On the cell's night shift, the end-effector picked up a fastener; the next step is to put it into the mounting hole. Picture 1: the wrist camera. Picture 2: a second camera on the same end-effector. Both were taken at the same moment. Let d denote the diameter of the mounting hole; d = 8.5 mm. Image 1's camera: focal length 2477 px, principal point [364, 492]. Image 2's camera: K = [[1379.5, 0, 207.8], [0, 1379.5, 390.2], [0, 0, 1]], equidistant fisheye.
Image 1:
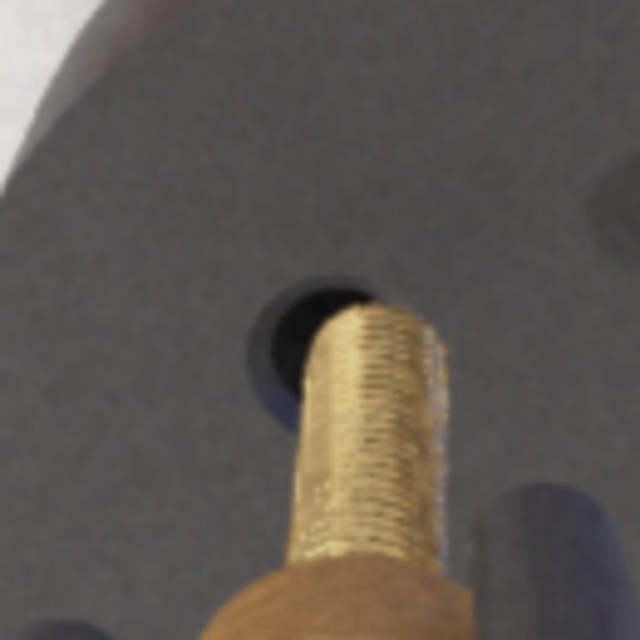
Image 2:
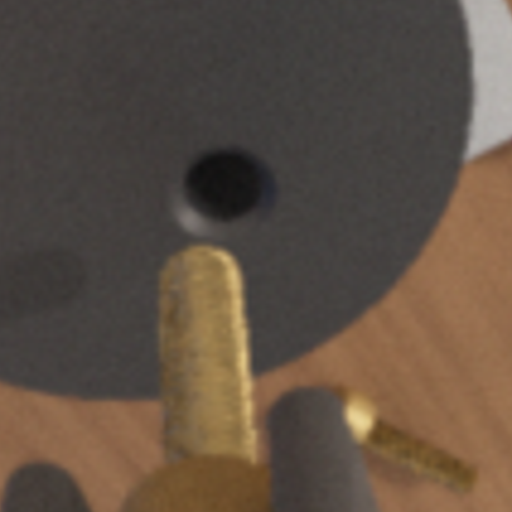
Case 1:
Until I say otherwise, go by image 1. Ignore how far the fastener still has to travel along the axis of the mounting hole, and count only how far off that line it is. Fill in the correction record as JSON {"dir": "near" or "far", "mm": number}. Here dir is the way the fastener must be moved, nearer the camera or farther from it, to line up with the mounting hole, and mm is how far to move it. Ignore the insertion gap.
{"dir": "far", "mm": 4.4}

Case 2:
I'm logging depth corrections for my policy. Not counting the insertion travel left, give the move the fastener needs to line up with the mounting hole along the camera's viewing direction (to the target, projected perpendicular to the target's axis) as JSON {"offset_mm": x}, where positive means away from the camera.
{"offset_mm": 4.4}

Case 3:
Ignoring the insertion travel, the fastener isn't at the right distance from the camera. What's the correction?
Move it farther from the camera.

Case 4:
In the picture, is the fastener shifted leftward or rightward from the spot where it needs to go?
It's shifted rightward.

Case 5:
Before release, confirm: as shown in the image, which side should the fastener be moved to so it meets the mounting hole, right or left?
Left

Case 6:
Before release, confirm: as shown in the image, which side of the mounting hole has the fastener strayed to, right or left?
Right
